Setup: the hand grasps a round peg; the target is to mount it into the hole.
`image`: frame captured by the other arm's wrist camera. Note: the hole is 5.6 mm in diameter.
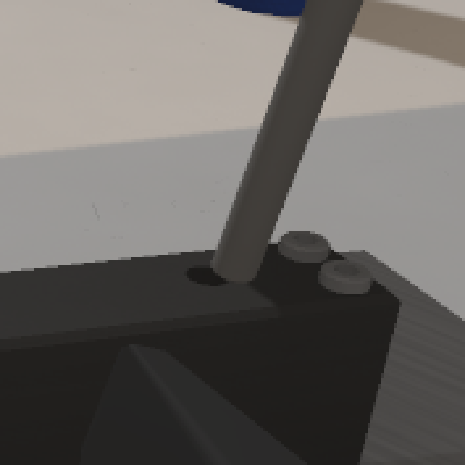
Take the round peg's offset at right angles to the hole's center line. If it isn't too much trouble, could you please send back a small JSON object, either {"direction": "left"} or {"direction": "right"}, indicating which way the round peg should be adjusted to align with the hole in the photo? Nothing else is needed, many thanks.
{"direction": "left"}
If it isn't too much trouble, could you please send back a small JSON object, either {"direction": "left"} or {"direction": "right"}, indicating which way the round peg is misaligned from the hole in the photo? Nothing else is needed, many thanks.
{"direction": "right"}
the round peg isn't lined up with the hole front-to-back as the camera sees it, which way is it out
forward, toward the camera
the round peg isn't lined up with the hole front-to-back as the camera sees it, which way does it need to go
back, away from the camera
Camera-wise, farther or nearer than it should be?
Nearer
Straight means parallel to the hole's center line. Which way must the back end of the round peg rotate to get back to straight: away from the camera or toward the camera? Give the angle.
Away from the camera, 8°
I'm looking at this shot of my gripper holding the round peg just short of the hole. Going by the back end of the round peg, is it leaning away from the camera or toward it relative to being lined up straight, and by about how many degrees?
Toward the camera, 8°
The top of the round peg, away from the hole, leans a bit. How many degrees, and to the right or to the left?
8° to the right
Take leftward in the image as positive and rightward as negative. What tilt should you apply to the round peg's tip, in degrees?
-8°
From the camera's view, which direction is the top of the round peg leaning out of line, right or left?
Right
